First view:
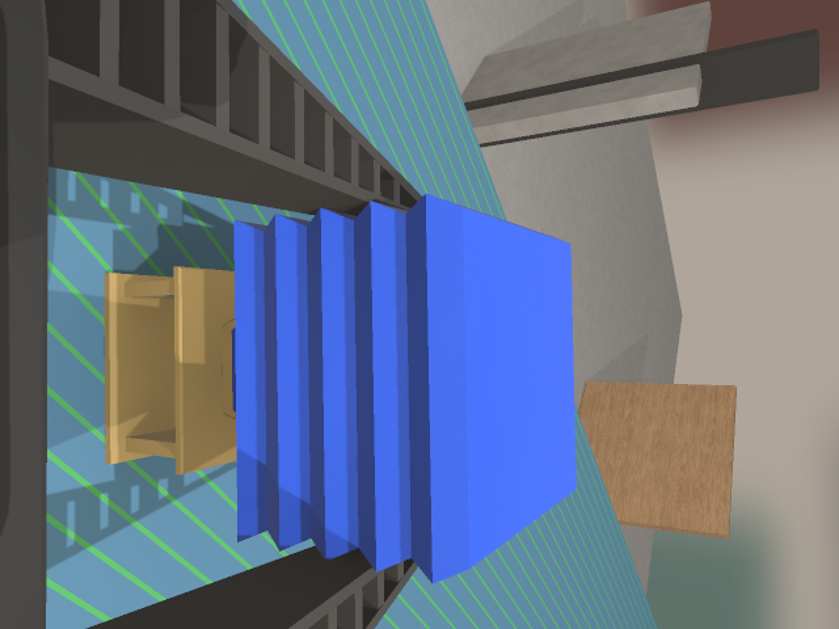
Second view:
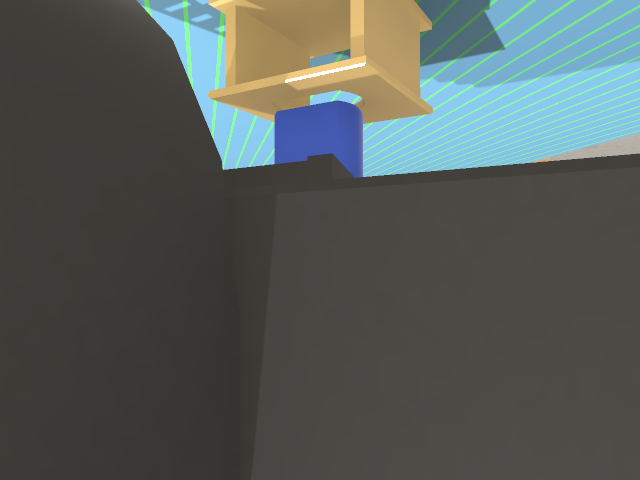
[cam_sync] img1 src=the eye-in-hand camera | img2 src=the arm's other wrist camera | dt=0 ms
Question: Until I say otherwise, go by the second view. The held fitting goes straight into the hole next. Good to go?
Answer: Yes. It's lined up and straight, so guide it straight in.
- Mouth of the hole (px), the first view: (245, 367)
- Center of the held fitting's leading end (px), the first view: (252, 368)
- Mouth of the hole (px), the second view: (318, 104)
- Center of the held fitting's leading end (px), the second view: (318, 112)
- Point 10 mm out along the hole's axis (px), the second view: (318, 146)
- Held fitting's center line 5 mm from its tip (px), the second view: (318, 133)
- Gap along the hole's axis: 0.002 m
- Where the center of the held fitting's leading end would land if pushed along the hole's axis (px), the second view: (318, 104)
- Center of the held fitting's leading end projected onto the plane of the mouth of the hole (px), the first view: (245, 367)
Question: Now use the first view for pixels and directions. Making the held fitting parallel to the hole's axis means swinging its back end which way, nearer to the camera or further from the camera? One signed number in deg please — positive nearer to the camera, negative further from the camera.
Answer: 0
